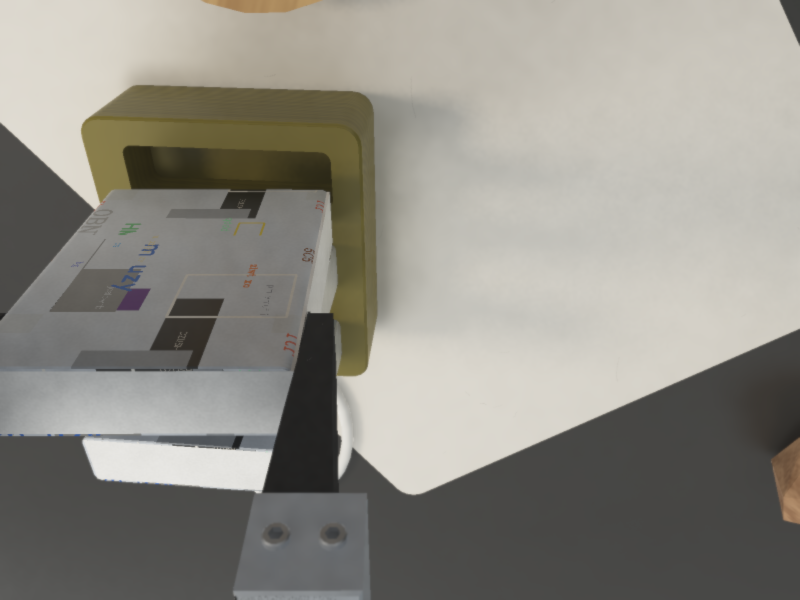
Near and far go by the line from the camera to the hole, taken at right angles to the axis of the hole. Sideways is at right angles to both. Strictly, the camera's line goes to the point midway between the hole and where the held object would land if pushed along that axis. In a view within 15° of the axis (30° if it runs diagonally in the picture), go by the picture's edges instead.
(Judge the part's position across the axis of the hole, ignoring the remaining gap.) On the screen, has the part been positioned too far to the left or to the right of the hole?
It has been positioned too far to the right.
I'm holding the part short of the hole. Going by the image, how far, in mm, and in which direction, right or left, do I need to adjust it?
6 mm, left
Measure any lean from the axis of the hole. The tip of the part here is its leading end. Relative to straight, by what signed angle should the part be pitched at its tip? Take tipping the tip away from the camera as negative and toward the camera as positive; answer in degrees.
+4°
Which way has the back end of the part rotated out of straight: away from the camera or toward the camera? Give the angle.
Toward the camera, 4°
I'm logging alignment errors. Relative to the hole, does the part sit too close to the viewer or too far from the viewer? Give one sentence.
It sits too far from the viewer.
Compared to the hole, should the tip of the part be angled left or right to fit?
Right.
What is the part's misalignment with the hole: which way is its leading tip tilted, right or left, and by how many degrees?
Left, 3 degrees
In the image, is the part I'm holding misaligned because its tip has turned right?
No
